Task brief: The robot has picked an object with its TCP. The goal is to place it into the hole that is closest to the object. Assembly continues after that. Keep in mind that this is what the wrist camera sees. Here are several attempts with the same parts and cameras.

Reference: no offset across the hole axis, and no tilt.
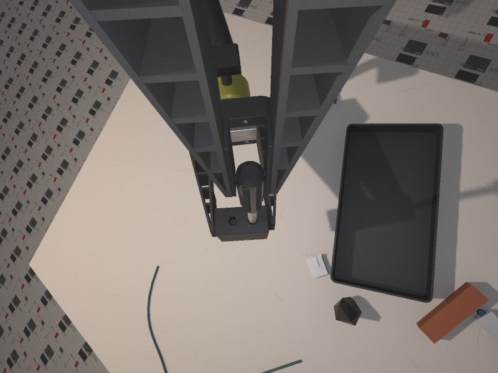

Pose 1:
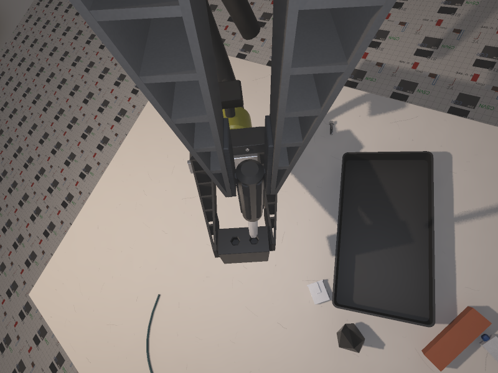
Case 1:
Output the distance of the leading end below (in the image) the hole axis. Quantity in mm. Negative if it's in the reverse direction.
-0.1
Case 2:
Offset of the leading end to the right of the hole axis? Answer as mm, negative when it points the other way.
-0.2

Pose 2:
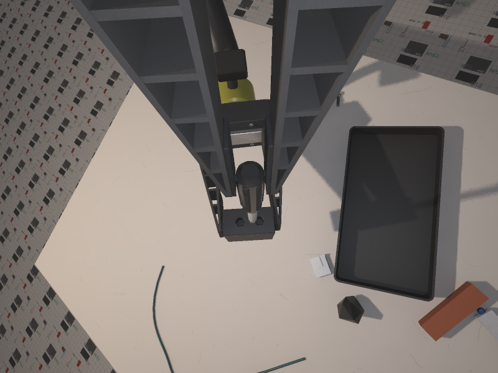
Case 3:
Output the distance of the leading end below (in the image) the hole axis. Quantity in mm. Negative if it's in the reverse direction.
0.6
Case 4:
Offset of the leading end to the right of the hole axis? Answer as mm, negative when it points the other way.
-6.6

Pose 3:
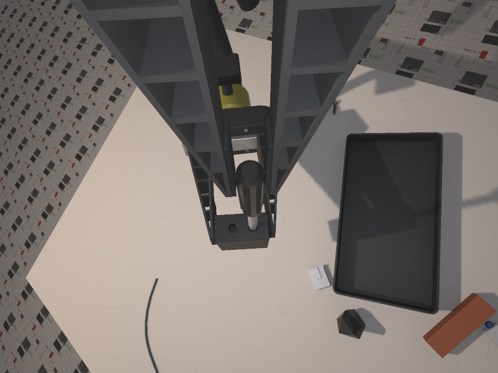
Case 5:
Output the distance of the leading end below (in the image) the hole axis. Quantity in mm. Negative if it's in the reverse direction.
-0.1
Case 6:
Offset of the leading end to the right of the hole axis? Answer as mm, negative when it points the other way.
0.1

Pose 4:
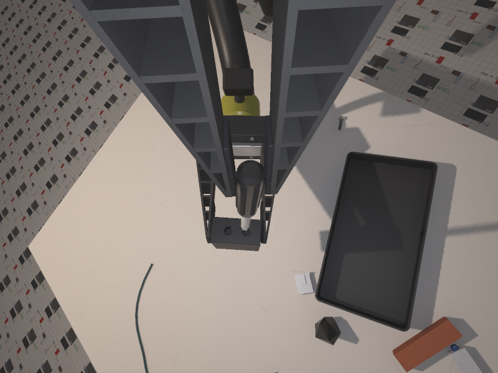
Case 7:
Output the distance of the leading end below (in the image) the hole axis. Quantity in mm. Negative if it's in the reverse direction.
-0.2
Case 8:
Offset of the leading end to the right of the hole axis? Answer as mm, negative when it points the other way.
-1.7

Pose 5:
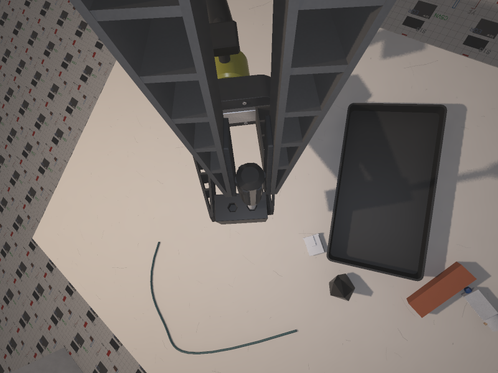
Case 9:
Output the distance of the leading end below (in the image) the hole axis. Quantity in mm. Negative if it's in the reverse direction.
0.0
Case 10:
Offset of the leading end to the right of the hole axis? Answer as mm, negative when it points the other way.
0.0

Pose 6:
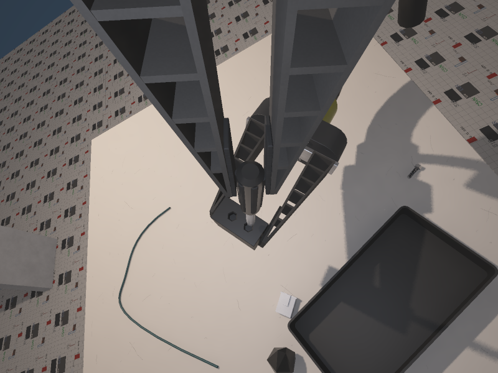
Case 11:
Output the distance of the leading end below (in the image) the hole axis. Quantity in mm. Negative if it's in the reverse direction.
-3.7
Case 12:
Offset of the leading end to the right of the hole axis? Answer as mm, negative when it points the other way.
2.4
